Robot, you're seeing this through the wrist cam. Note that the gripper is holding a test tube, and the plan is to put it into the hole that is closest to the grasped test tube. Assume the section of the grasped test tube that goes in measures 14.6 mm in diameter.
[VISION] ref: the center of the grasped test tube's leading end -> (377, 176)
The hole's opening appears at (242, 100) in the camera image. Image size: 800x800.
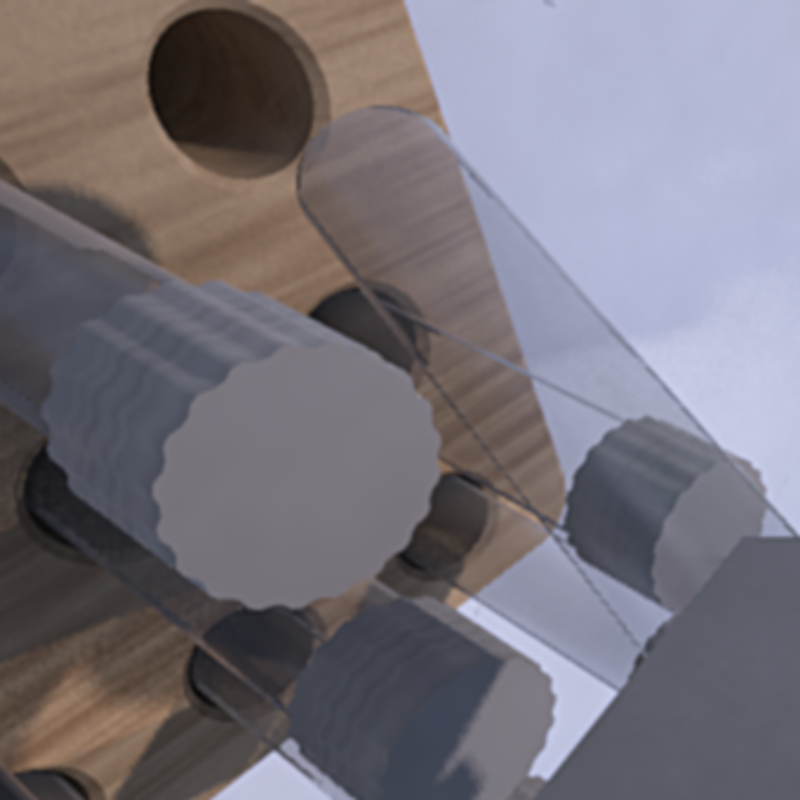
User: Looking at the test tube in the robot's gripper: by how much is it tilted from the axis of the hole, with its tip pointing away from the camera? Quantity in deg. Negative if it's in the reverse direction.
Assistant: 1
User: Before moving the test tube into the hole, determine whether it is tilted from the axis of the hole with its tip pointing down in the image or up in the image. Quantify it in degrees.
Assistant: Up, 20°
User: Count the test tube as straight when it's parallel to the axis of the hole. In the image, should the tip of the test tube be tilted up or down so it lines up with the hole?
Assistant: down
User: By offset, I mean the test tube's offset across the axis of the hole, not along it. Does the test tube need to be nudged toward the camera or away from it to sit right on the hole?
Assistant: Away from it
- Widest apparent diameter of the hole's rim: 184 px
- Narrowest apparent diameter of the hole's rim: 152 px
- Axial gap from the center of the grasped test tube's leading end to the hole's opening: 29.0 mm
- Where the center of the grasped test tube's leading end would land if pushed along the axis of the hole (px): (202, 104)
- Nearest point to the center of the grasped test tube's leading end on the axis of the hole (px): (416, 169)
